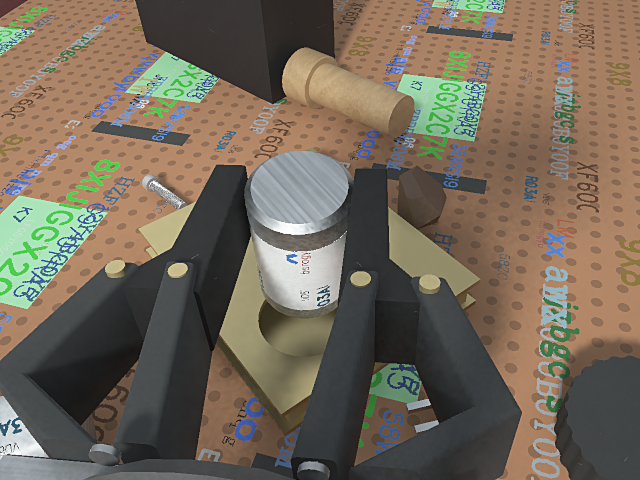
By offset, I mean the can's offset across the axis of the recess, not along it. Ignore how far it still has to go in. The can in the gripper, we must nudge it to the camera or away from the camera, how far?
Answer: To the camera, 4.4 mm.
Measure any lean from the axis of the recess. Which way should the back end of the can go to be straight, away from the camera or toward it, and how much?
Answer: Away from the camera, 9 degrees.
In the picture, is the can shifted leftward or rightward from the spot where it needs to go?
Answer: It's shifted rightward.
